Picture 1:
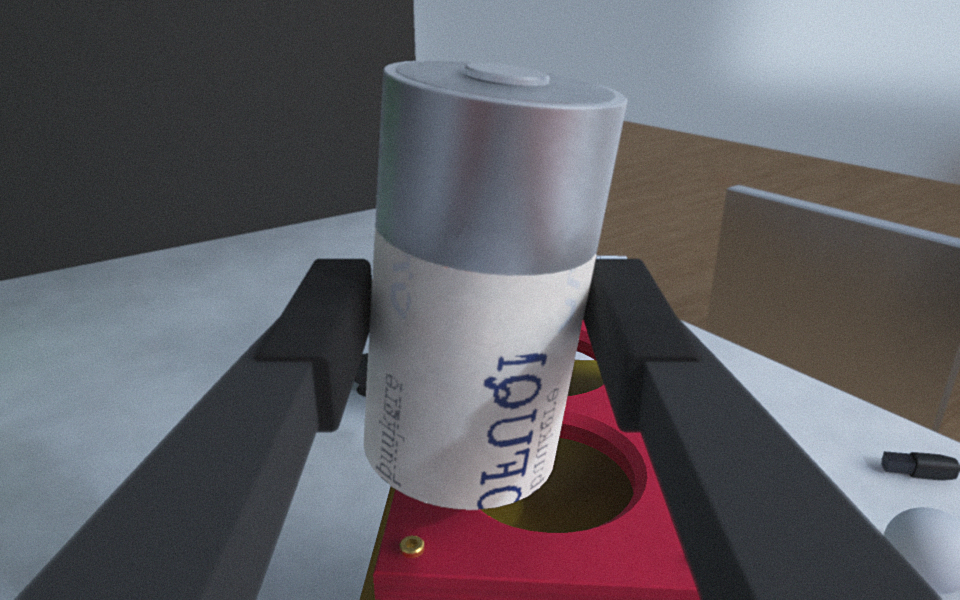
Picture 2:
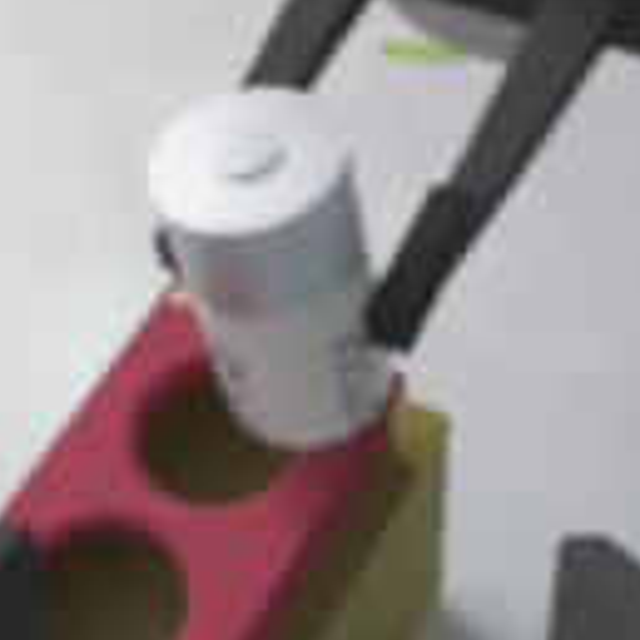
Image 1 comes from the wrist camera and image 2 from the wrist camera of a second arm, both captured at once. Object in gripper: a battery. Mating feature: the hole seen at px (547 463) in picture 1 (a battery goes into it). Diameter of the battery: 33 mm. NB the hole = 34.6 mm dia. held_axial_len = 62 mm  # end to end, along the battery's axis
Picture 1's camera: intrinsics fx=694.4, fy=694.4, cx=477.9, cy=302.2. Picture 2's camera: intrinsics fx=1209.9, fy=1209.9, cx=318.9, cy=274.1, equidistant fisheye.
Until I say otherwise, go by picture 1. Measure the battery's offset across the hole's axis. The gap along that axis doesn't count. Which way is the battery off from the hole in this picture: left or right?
left

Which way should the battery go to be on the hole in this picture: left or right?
right

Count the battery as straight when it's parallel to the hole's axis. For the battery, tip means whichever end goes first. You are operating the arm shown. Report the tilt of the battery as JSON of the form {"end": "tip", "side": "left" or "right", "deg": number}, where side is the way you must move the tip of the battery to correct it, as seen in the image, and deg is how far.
{"end": "tip", "side": "right", "deg": 7}

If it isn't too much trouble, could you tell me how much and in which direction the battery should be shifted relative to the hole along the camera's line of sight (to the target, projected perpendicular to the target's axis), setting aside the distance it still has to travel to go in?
12.9 mm away from the camera

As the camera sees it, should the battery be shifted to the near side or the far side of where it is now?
the far side

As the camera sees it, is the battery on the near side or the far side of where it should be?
the near side
